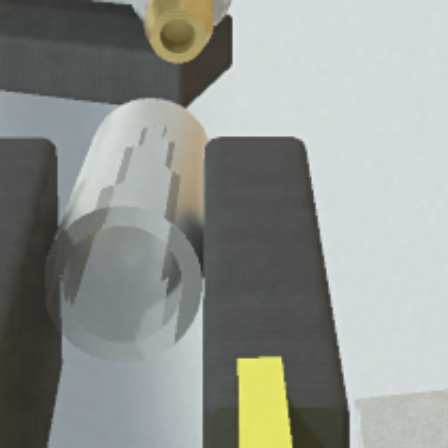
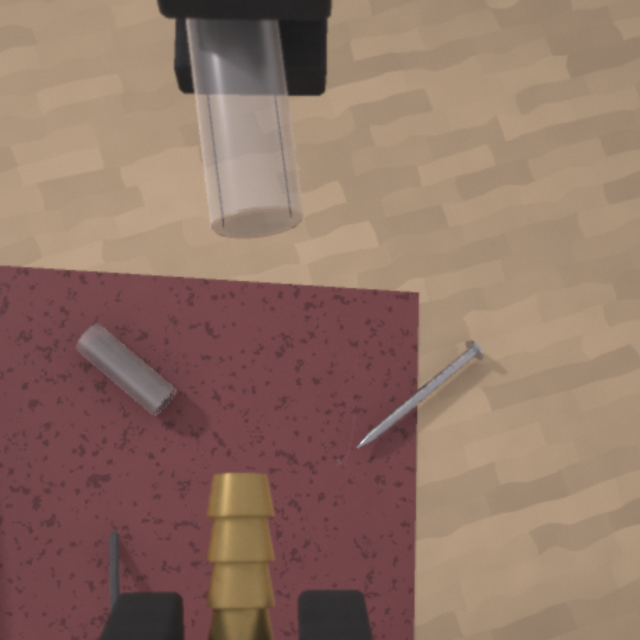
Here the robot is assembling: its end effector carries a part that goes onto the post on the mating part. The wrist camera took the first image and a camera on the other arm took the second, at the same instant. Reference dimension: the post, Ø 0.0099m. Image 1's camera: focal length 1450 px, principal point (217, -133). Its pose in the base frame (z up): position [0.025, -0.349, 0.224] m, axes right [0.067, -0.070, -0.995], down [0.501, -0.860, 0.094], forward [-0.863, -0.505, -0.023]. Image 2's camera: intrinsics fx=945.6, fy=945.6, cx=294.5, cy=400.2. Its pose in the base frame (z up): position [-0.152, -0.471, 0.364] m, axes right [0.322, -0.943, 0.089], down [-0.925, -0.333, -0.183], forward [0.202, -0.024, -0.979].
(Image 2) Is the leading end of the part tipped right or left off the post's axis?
Right
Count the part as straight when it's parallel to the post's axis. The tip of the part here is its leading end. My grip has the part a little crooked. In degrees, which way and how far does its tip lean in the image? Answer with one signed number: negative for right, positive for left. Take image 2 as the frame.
-7°
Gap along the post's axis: 36.9 mm
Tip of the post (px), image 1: (177, 36)
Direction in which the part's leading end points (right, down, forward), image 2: [0.13, 0.98, -0.13]
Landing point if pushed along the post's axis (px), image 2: (259, 473)
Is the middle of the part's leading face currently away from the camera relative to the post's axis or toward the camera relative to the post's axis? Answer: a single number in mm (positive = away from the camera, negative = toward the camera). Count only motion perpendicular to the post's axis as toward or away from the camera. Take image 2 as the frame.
-2.4
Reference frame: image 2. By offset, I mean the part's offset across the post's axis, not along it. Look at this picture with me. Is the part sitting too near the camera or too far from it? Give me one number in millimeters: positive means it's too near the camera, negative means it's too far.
+2.4 mm
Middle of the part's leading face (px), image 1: (151, 157)
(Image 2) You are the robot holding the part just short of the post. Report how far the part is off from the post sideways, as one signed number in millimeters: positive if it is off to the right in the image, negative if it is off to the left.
+2.8 mm
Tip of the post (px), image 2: (240, 475)
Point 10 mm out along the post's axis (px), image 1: (176, 58)
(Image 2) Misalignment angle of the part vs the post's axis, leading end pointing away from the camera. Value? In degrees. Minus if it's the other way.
1
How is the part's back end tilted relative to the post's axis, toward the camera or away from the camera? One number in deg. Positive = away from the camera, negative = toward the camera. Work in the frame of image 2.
-1
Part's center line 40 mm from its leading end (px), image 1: (122, 282)
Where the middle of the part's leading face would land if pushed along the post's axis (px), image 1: (161, 56)
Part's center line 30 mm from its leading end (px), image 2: (233, 34)
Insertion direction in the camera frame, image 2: [0.01, 0.99, -0.15]
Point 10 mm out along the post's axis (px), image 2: (239, 406)
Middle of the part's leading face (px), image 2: (257, 224)
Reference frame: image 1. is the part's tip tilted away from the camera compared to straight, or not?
yes
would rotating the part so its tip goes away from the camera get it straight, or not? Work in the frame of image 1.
no
